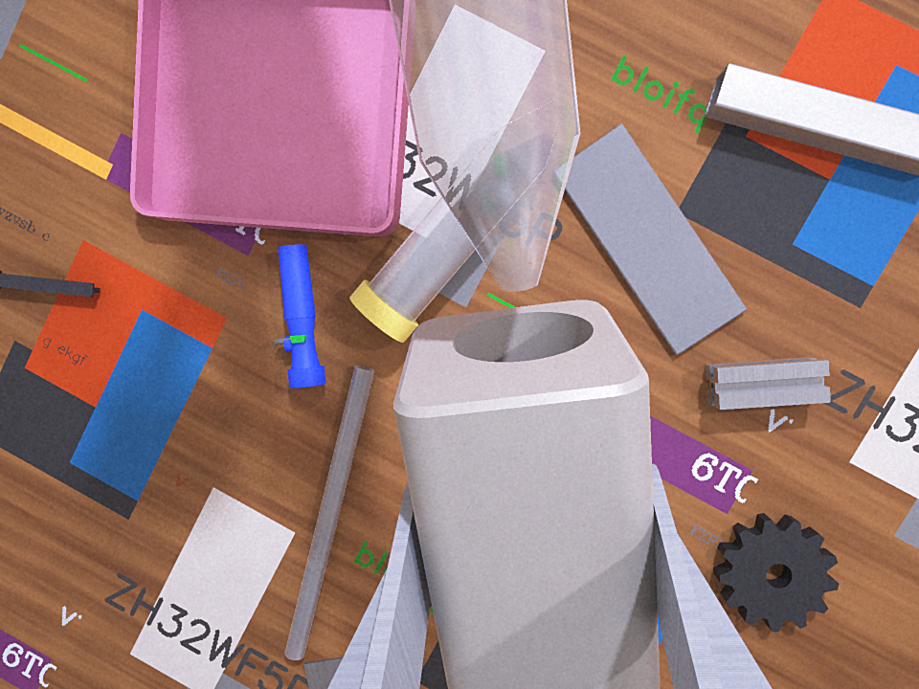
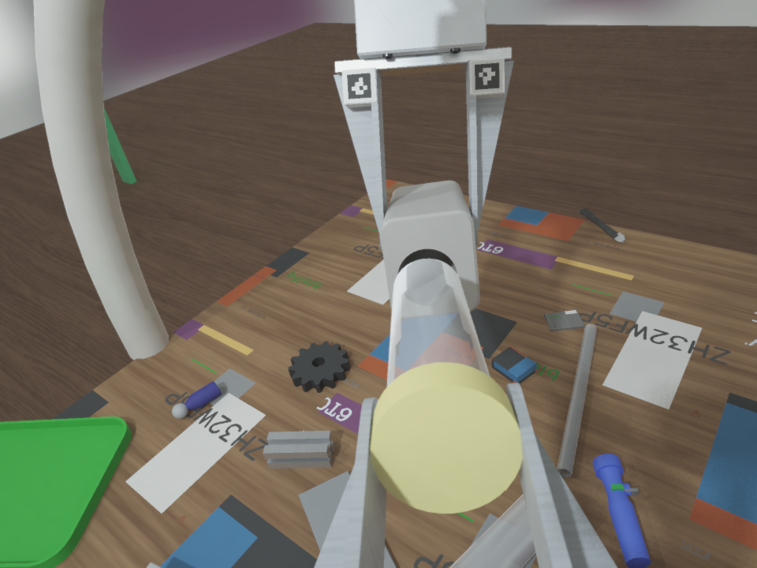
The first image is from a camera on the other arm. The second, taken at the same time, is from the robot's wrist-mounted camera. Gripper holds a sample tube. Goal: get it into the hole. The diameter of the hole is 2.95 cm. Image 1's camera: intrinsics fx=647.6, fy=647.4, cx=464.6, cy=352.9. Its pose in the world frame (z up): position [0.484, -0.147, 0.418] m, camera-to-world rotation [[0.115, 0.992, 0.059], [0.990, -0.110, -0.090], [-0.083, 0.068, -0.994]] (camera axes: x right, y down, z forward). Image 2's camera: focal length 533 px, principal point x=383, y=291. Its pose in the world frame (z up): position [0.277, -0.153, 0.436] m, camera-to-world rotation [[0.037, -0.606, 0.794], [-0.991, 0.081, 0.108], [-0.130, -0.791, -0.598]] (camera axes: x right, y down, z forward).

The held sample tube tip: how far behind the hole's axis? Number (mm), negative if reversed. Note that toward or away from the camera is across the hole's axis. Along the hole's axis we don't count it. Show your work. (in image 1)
Image 1: tip at x=519, y=285, hole at x=522, y=334
Image 2: tip at x=425, y=272, hole at x=427, y=277
Let g be the gap along the axis, d the offset away from image 1's camera, and s the offset to the right in image 1
s ≈ 0.5 mm
In image 1 it looks 9.4 mm out along the axis: 0.94 g + 0.34 d = 9.4
In image 2 it looks -2.4 mm out along the axis: 0.32 g + 0.95 d + 0.07 s = -2.4
Solving: g = 12.4 mm, d = -6.8 mm
So: -6.8

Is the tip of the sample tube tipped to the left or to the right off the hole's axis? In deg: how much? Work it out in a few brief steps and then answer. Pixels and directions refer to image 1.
Tip at x=519, y=285
30 mm back along its center line: x=495, y=123
If it were straight, that would be at x=501, y=122
The difference has a component of 6.3 px to the left
At about 5.68 px/mm, that's 6.3 / 5.68 = 1.1 mm
Its tail end leans asin(1.1 / 30) = 2° that way, so its tip points to the right
So: Right, 2 deg

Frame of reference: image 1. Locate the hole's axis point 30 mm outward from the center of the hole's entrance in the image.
x=506, y=189

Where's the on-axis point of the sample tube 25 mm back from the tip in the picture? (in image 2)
x=427, y=290

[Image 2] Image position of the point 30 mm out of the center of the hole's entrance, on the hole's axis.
x=427, y=299

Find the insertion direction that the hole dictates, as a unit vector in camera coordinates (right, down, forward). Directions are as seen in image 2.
[0.07, -0.34, 0.94]

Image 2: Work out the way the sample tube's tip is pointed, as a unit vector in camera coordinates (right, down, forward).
[0.04, -0.34, 0.94]

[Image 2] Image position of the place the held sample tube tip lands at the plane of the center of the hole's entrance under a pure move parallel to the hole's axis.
x=425, y=264

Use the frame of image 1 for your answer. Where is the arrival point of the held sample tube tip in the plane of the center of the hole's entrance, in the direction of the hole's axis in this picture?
x=525, y=345
